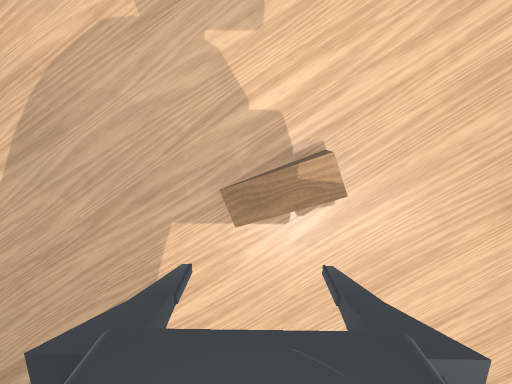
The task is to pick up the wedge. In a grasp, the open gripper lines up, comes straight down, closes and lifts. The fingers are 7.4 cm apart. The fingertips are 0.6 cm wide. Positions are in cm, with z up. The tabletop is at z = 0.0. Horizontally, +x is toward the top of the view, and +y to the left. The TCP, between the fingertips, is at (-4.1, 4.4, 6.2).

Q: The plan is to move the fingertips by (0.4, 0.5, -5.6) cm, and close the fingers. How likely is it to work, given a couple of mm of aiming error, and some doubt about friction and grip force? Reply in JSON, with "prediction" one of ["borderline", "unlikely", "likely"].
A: {"prediction": "unlikely"}

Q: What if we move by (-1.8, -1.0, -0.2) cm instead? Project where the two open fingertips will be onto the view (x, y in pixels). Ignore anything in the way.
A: (212, 294) and (337, 296)

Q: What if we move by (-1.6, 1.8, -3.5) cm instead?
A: (180, 263) and (283, 264)

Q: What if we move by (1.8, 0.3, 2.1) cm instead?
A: (173, 255) and (329, 257)

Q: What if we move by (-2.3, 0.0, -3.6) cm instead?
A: (206, 271) and (308, 272)

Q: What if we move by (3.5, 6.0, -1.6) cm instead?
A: (96, 201) and (218, 202)

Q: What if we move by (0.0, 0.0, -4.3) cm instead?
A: (206, 238) and (308, 239)
